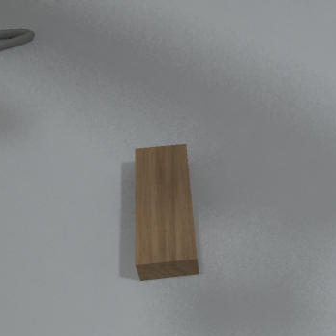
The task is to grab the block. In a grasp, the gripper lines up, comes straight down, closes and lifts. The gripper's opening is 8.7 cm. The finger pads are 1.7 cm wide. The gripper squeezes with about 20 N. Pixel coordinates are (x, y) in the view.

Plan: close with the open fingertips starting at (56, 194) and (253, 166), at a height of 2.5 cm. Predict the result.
The fingers miss it, and close on air.
